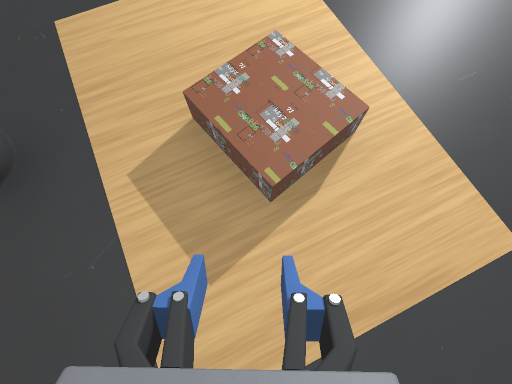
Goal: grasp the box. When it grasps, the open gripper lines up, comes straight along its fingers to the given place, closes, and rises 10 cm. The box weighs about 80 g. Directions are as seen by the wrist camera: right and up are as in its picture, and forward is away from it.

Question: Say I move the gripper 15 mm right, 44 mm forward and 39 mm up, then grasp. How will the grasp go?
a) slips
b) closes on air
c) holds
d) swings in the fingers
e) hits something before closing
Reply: a

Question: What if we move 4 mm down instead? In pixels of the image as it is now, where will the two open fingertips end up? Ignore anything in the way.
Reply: (205, 277) and (281, 278)
